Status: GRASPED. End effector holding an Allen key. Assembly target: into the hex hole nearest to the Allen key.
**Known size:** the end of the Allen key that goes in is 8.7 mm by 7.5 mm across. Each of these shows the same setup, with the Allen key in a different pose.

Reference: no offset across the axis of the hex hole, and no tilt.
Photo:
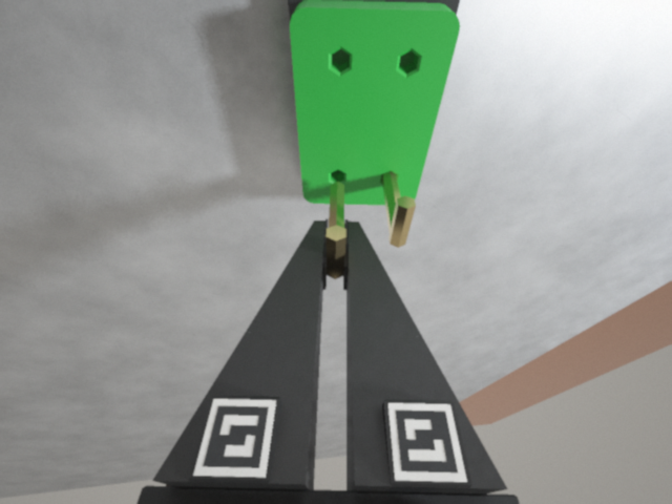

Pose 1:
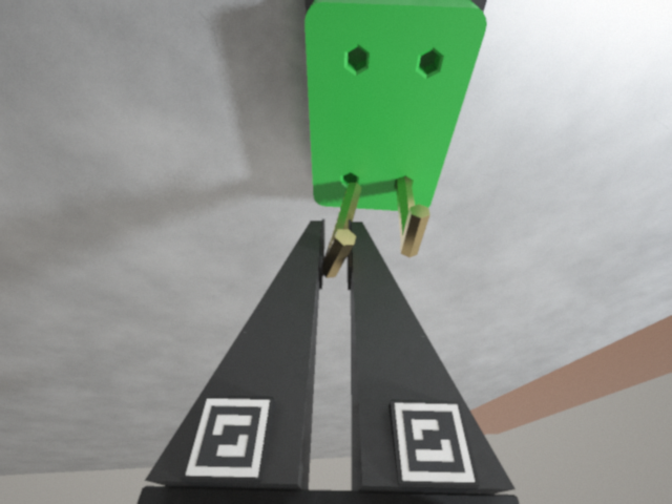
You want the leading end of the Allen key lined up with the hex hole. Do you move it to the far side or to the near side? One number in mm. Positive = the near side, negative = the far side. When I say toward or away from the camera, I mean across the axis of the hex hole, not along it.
2.1
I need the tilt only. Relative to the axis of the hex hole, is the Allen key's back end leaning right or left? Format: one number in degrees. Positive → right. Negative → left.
-8
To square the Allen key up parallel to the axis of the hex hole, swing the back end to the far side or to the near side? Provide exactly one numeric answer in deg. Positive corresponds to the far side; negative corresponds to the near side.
-1
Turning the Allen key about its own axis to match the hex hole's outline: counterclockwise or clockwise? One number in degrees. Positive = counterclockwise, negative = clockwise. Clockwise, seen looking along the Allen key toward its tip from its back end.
17
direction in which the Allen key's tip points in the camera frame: [0.21, -0.73, 0.65]

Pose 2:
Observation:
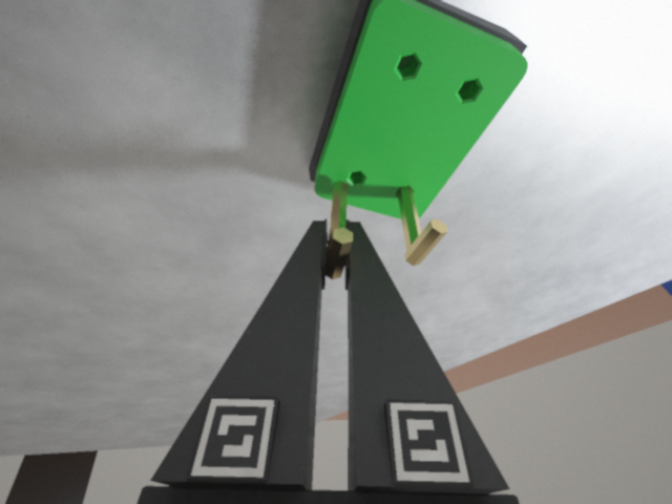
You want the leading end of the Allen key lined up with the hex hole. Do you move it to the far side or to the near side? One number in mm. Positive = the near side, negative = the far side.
2.1
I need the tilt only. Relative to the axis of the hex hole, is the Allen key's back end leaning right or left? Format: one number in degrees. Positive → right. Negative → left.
-2
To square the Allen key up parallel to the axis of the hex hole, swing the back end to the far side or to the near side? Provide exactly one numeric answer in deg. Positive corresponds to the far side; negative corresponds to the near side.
0
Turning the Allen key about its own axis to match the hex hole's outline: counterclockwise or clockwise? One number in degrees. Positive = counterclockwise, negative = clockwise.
-8
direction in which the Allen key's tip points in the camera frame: [0.06, -0.76, 0.65]
